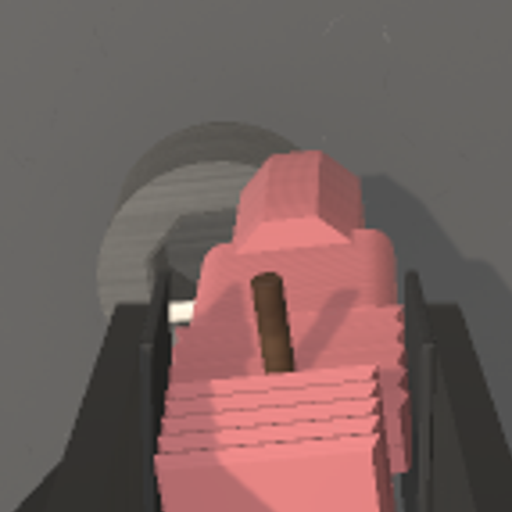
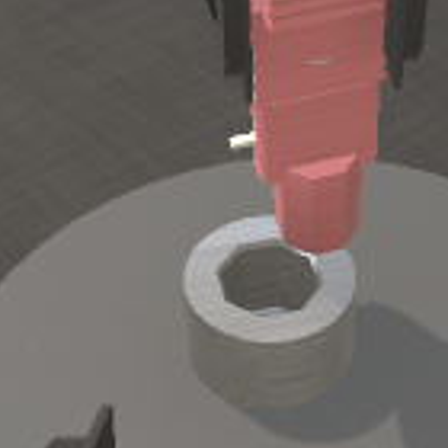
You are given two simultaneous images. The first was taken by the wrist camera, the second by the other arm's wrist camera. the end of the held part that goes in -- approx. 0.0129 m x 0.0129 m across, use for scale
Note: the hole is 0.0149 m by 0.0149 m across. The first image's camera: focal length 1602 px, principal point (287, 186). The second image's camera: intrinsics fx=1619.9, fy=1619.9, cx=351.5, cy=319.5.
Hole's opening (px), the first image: (220, 279)
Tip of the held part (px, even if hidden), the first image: (303, 204)
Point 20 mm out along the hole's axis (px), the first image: (213, 350)
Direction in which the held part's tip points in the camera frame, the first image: [0.04, -0.37, 0.93]
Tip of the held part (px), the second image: (317, 224)
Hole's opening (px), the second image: (269, 276)
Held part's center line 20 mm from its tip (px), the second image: (316, 141)
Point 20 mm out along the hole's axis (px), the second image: (268, 186)
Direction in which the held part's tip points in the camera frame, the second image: [0.00, 0.59, 0.80]
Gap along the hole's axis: 1.4 mm
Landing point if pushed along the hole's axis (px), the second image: (317, 230)
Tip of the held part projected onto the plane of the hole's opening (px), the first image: (303, 201)

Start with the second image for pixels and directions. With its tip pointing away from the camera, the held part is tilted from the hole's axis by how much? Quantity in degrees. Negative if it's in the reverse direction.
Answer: 5.0

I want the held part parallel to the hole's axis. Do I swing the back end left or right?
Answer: Right

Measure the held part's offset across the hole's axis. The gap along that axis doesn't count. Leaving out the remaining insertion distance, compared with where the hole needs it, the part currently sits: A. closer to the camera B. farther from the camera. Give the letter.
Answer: B

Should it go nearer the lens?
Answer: Yes
